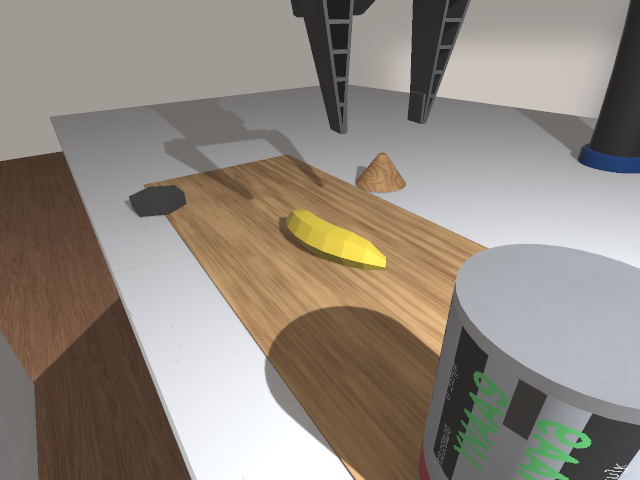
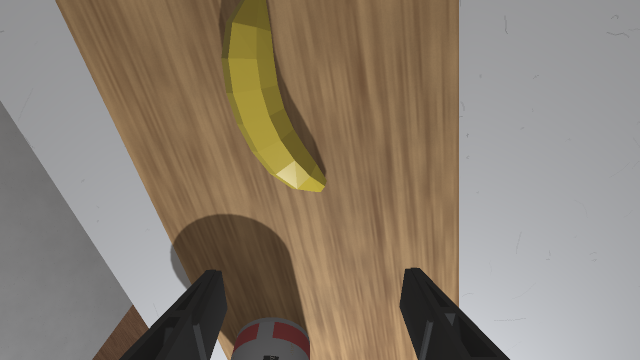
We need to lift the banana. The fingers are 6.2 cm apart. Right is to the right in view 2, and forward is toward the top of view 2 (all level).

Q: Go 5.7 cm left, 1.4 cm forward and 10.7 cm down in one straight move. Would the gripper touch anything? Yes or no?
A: Yes
